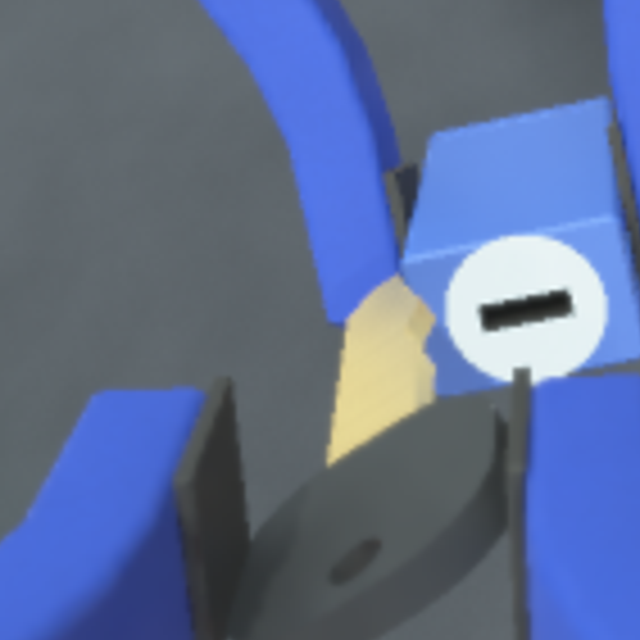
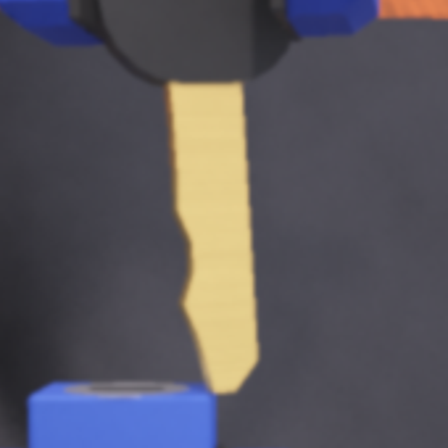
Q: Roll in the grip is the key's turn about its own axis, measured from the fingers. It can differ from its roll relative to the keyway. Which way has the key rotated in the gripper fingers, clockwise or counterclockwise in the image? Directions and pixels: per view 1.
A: Counterclockwise
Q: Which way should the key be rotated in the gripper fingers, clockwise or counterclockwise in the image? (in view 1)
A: Clockwise
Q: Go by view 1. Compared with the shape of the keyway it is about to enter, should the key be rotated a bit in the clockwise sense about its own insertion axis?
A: Yes
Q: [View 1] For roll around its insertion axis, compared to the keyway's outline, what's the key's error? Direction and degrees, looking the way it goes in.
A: Counterclockwise 21°
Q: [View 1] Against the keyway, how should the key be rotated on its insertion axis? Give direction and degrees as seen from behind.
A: Clockwise 21°
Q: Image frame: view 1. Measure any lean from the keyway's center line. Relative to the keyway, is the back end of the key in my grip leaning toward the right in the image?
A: Yes
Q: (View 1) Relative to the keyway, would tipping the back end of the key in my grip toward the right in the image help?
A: No
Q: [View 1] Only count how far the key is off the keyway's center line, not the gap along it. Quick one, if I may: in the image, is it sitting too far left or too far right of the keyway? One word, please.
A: left
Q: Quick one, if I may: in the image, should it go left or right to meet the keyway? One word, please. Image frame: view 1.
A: right
